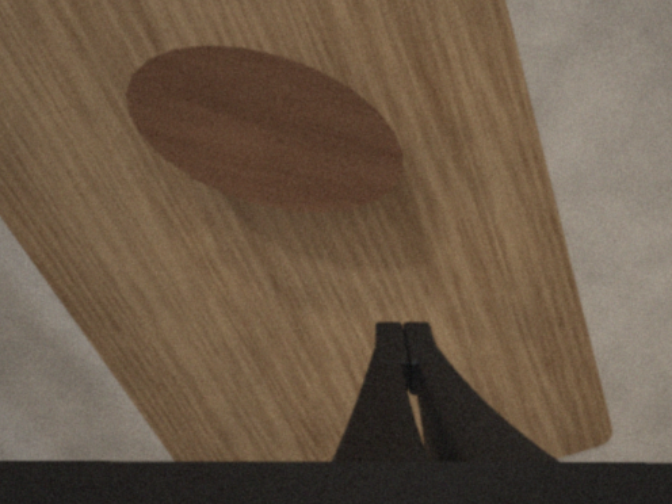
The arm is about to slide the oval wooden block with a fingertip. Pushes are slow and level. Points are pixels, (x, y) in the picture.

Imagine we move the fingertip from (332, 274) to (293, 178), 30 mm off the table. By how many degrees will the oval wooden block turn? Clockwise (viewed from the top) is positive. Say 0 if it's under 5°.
0
